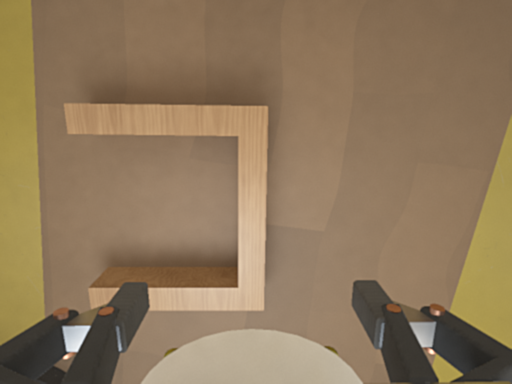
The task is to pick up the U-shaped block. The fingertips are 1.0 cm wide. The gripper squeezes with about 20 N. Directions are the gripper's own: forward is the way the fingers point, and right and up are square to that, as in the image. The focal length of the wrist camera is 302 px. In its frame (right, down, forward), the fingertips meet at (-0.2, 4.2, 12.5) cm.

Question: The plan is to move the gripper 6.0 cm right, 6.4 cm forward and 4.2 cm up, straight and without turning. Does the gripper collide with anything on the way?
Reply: No.
